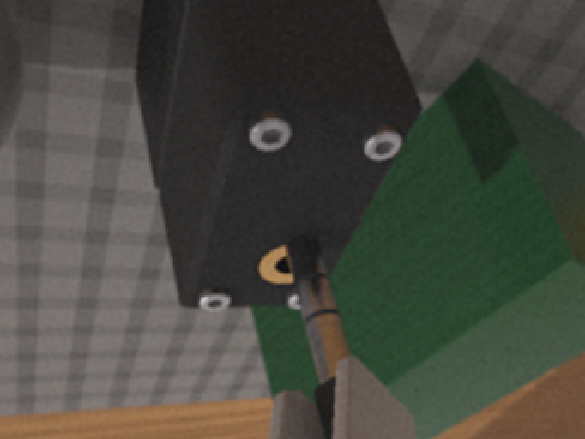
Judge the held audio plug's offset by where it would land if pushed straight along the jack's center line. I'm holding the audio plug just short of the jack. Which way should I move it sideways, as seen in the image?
Left.
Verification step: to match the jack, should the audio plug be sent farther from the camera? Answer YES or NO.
YES
